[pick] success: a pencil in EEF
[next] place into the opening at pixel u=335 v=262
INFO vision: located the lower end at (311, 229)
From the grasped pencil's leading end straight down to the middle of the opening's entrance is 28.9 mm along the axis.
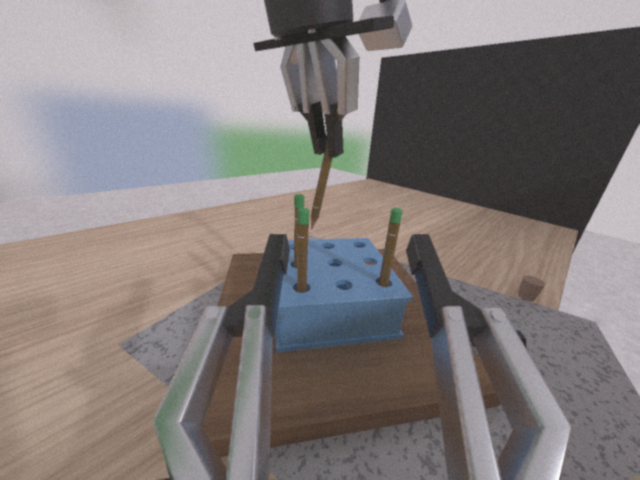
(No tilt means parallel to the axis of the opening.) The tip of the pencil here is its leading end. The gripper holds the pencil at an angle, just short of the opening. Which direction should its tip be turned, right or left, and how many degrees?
Right, 10 degrees

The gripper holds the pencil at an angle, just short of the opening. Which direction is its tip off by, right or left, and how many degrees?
Left, 10 degrees

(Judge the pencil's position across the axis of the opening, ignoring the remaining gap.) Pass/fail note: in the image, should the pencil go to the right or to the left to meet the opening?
To the right

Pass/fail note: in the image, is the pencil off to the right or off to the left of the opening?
Off to the left

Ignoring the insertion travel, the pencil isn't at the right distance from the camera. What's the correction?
Bring it closer to the camera.

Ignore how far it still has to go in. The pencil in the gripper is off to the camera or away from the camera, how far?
Away from the camera, 14.7 mm.
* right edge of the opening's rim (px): (342, 263)
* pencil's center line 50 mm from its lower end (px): (322, 183)
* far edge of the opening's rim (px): (335, 258)
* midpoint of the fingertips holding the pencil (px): (328, 153)
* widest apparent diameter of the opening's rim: 15 px
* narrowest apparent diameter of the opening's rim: 8 px
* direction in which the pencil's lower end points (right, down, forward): [-0.23, 0.89, 0.40]
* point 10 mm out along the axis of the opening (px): (335, 254)
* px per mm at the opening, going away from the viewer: 0.5
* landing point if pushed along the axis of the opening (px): (310, 254)
